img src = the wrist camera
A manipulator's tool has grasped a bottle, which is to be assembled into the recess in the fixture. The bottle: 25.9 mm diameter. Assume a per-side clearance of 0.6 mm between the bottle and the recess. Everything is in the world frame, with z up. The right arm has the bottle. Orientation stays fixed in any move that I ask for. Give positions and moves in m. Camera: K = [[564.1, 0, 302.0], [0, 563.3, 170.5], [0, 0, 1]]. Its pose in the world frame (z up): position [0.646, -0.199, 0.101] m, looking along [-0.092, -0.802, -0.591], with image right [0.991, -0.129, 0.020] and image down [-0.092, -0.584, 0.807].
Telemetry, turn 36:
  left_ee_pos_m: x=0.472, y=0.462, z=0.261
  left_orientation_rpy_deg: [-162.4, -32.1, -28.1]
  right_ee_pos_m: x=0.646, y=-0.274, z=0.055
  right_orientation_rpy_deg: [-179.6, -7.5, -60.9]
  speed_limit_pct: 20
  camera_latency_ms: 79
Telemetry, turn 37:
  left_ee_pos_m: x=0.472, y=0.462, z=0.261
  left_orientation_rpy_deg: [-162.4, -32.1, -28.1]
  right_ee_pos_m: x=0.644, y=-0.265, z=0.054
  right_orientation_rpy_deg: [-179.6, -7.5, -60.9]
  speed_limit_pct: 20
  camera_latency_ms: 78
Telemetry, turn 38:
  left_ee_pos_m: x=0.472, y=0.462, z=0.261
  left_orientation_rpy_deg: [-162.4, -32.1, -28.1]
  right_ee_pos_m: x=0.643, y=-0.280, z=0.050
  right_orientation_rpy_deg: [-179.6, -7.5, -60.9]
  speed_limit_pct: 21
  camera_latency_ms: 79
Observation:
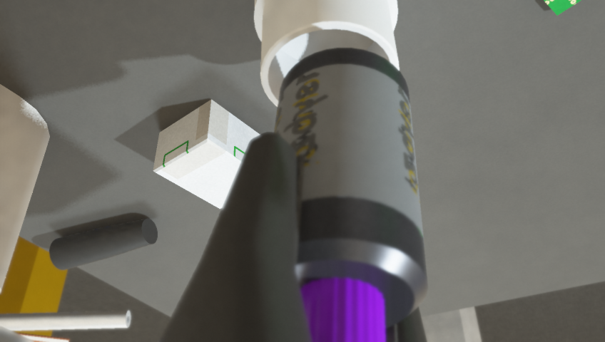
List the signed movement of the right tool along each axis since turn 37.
x=-0.001, y=-0.015, z=-0.004
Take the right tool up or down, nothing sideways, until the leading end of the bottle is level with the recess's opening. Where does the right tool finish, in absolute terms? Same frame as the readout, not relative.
x=0.643, y=-0.280, z=0.041
